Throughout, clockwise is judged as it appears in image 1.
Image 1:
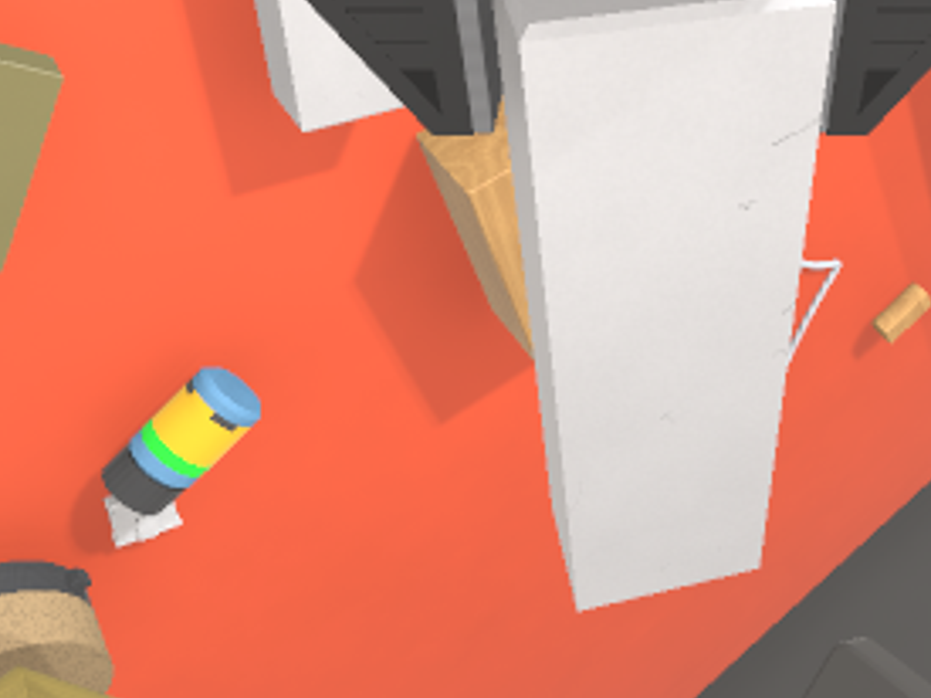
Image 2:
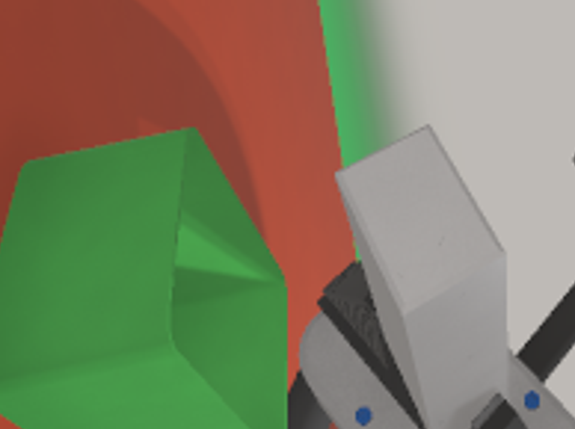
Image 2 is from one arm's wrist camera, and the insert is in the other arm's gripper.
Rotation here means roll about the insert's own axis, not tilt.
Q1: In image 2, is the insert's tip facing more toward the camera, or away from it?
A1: toward
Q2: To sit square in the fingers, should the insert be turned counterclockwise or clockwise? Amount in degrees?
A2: 15° clockwise
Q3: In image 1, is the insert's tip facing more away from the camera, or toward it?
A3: away
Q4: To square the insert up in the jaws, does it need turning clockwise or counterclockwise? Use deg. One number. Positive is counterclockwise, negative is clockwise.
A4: -15
